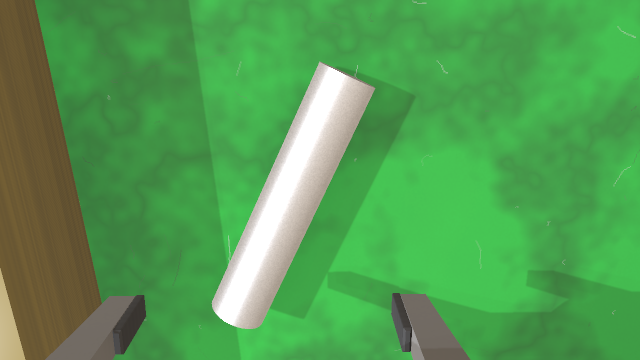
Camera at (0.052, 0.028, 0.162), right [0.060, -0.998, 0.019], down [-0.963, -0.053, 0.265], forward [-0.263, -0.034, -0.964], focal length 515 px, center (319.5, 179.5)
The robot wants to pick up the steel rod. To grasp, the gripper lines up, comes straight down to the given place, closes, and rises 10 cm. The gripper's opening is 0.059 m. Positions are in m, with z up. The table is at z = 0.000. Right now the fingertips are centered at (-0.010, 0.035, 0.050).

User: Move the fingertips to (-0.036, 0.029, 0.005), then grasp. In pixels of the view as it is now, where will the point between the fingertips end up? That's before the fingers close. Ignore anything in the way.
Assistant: (294, 308)

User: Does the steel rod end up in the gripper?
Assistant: No.

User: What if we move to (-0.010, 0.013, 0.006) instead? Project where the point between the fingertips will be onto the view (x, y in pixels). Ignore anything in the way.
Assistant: (348, 239)
